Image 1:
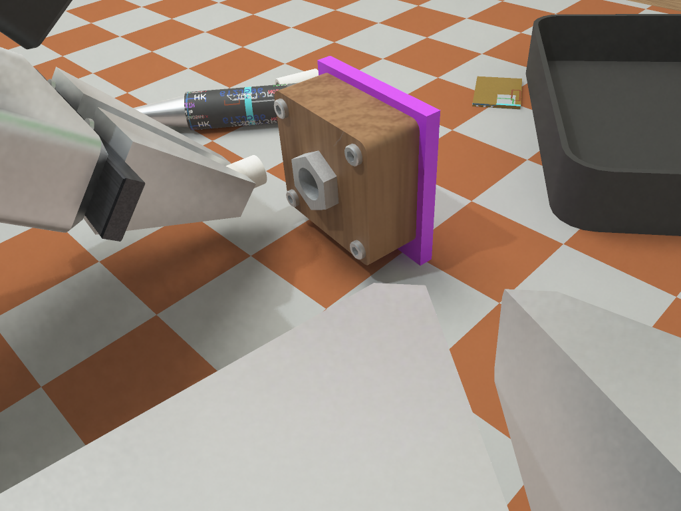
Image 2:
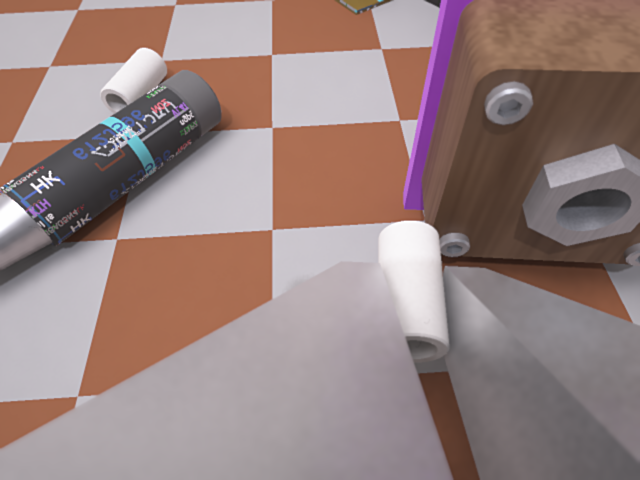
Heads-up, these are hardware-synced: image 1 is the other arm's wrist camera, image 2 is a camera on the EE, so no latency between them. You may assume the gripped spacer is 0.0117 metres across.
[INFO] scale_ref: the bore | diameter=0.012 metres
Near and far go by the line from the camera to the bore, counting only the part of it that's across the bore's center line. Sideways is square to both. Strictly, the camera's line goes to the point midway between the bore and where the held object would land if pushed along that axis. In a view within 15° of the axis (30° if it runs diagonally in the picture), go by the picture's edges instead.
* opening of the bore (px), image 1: (308, 184)
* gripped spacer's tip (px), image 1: (258, 169)
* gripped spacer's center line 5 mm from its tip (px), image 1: (247, 174)
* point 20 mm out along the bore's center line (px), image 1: (258, 207)
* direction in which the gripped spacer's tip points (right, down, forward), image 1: [0.80, -0.41, 0.43]
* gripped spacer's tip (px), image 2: (408, 239)
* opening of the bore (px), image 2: (592, 210)
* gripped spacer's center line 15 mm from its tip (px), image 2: (411, 307)
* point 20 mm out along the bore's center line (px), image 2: (629, 310)
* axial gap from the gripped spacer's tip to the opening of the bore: 0.20 cm
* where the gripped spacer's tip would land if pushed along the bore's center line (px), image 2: (408, 231)
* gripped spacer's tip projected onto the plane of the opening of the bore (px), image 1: (263, 167)
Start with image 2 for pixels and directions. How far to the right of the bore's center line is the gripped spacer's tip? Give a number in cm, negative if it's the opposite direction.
-3.27
